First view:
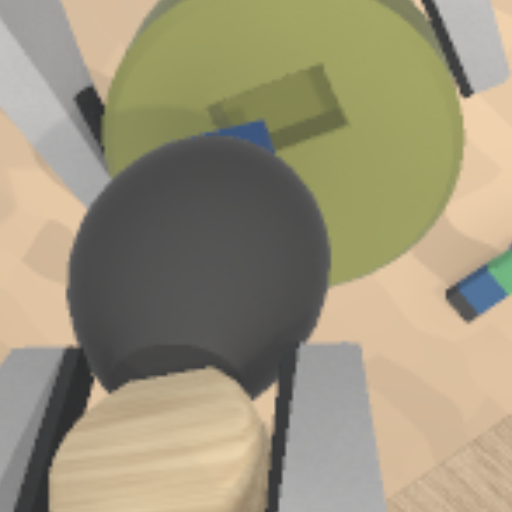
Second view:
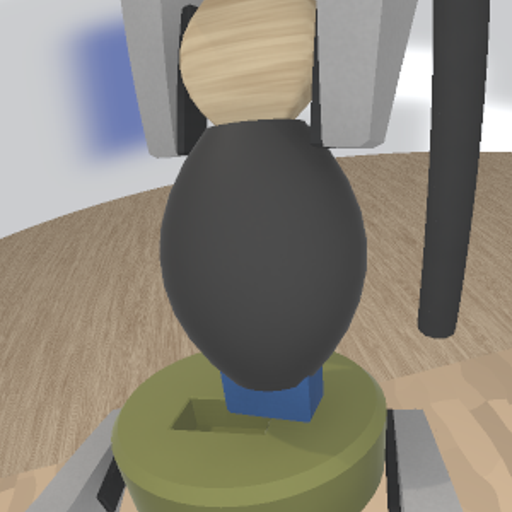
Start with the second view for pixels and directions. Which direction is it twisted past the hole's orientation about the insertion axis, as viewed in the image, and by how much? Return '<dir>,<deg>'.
clockwise,8
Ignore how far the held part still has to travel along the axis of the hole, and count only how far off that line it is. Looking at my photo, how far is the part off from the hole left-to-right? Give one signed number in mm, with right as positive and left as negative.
+10.7 mm
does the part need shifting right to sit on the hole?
no
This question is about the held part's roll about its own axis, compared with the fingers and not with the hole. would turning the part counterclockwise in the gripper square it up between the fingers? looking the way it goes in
no
